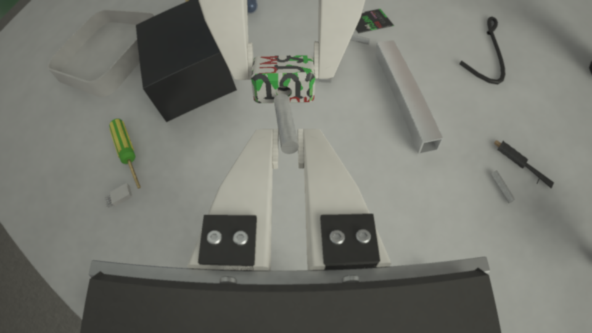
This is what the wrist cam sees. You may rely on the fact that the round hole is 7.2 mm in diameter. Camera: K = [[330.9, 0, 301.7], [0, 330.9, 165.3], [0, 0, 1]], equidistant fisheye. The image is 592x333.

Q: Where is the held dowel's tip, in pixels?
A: (281, 100)

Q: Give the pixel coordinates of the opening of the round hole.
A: (283, 92)

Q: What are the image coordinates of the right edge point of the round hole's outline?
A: (291, 92)

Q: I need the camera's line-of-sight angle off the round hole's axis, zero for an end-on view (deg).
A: 41°

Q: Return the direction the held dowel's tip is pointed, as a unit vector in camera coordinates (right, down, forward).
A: [-0.15, -0.74, 0.65]

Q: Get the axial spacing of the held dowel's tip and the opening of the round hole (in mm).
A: 3.2 mm

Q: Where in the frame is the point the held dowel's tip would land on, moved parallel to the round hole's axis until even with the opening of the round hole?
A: (281, 95)

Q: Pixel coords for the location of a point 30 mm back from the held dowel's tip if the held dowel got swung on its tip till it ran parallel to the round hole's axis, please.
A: (280, 152)

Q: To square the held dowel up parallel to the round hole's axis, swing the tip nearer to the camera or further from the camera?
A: Nearer

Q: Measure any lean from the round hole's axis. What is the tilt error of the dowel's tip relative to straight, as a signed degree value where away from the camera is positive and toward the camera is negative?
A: +5°

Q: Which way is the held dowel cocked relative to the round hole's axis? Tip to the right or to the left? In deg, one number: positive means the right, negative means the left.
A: -7

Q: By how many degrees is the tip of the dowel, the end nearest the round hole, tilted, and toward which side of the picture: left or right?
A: 7° to the left

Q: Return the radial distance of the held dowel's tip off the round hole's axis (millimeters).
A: 2.0 mm
